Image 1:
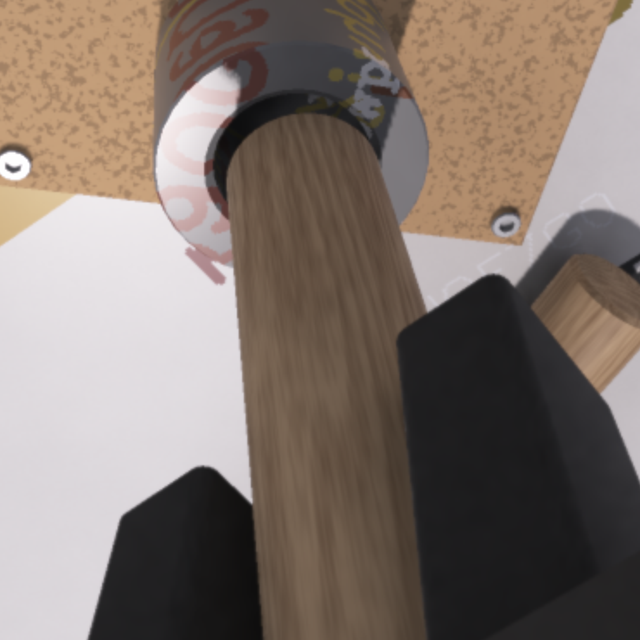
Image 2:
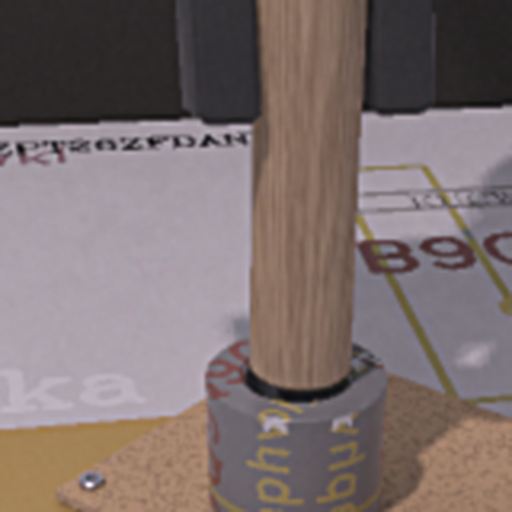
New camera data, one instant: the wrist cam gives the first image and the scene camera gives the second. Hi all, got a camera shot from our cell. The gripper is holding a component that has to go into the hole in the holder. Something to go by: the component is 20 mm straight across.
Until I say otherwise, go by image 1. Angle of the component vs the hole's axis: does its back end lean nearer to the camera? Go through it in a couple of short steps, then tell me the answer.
Tip at (303, 177)
50 mm back along its center line: (359, 455)
If it were straight, that would be at (361, 467)
The difference has a component of 12.2 px nearer to the camera
At about 7.48 px/mm, that's 12.2 / 7.48 = 1.6 mm
Its back end leans asin(1.6 / 50) = 2° that way, so its tip points further from the camera
=> yes
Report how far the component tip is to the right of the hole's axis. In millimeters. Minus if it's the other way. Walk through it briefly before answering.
Tip at (303, 177), hole at (294, 168)
Gap along the axis ≈ 1.5 mm
Pushed straight in, it lands at (301, 171)
Its miss has a component of 6.9 px to the right
Scale that way ≈ 7.6 px/mm
Offset = 6.9 / 7.6 = 0.9 mm
=> 0.9
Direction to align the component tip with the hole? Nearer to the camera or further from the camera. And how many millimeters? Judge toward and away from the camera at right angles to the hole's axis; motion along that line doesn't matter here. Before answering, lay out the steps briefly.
Image 1: tip at (303, 177), hole at (294, 168)
Image 2: tip at (300, 369), hole at (296, 373)
Let g be the gap along the axis, d the offset away from image 1's camera, and s the offset to the right in image 1
s ≈ 0.9 mm
In image 1 it looks 1.3 mm out along the axis: 0.54 g + 0.84 d - 0.01 s = 1.3
In image 2 it looks 0.9 mm out along the axis: 0.87 g - 0.47 d - 0.13 s = 0.9
Solving: g = 1.5 mm, d = 0.6 mm
=> 0.6 mm nearer
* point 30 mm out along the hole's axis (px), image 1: (322, 314)
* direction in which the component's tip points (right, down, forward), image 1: [-0.16, -0.51, 0.84]
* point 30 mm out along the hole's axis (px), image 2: (298, 232)
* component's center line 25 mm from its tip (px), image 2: (303, 250)
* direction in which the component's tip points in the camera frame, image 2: [-0.05, 0.81, 0.58]
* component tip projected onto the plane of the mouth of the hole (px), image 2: (300, 375)
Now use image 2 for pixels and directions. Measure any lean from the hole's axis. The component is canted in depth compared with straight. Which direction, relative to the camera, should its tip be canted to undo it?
Away from the camera
